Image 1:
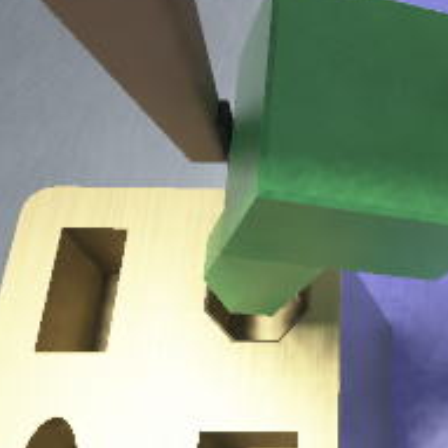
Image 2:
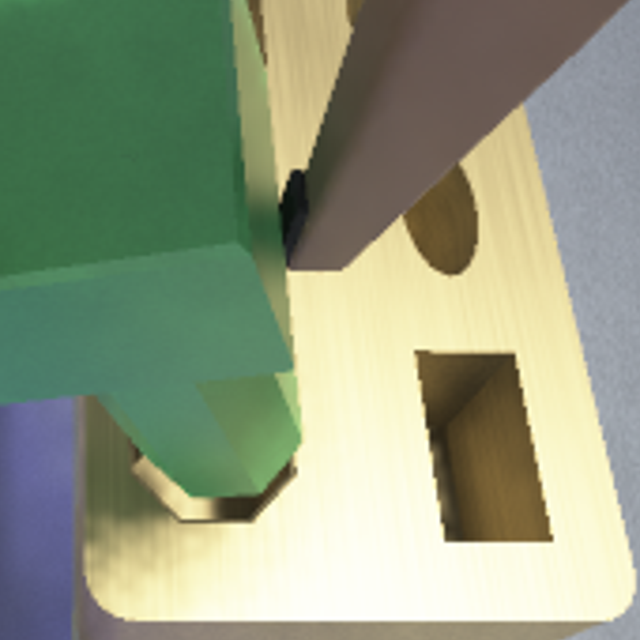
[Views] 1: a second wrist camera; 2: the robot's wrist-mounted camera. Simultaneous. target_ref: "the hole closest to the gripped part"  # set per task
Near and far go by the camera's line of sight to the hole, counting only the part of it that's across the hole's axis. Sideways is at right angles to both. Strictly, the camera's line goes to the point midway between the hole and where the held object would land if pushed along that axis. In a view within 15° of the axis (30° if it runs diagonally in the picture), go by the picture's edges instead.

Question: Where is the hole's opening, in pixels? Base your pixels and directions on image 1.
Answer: (258,288)
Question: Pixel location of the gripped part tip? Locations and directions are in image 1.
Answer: (254,265)
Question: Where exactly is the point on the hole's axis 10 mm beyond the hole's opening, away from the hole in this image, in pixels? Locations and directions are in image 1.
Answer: (255,278)
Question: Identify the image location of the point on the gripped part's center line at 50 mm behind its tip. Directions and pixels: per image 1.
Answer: (306,200)
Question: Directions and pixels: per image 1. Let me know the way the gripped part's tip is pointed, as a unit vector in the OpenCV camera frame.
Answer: [-0.36, 0.45, 0.82]
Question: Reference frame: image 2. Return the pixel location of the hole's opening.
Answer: (211,440)
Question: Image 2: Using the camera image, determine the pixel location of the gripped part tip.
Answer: (222,420)
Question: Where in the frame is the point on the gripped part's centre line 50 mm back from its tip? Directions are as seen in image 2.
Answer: (152,300)
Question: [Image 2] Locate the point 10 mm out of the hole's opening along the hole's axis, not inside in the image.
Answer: (218,422)
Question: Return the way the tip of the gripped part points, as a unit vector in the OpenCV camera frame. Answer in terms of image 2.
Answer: [0.29, 0.50, 0.82]
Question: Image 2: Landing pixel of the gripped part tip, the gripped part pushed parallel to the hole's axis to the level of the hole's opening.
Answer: (211,449)
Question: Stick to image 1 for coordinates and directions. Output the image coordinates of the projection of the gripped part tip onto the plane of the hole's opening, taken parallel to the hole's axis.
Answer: (259,283)
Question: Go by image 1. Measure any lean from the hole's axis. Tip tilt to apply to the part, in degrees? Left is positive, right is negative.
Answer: -17°
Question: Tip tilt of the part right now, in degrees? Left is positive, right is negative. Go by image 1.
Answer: +17°
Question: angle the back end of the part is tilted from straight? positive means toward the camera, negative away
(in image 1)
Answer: +8°
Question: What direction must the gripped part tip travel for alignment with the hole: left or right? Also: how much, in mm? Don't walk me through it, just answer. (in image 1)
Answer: left, 1 mm
